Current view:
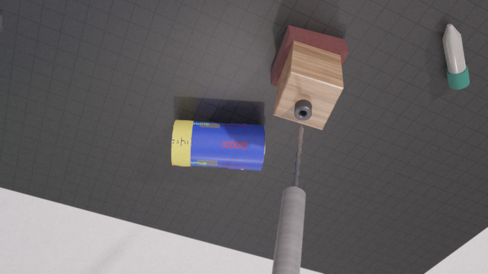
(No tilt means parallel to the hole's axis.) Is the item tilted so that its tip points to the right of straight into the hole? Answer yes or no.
yes
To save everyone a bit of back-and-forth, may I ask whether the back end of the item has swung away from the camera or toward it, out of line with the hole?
Away
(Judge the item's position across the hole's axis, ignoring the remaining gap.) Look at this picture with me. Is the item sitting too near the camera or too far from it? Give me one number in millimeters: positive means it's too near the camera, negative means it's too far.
-2.3 mm
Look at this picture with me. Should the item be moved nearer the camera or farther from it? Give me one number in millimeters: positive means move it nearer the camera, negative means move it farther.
+2.3 mm
